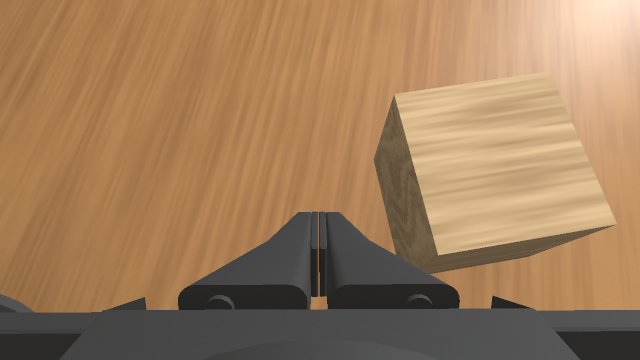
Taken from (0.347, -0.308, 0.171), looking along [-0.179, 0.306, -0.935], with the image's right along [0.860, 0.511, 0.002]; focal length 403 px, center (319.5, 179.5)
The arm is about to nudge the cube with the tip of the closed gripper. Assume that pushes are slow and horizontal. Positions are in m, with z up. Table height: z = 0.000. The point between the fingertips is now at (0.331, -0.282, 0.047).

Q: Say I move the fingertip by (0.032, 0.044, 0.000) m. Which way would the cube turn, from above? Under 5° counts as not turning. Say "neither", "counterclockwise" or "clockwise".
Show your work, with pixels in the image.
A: The push goes from (318, 232) to (467, 169).
In the image, it goes mostly right.
The center of mass is at (468, 184). Projected to the push's height, it's at (488, 165).
The push's line passes through the center of mass.
Pushing right, through the center of mass, slides it with almost no turn.
Answer: neither
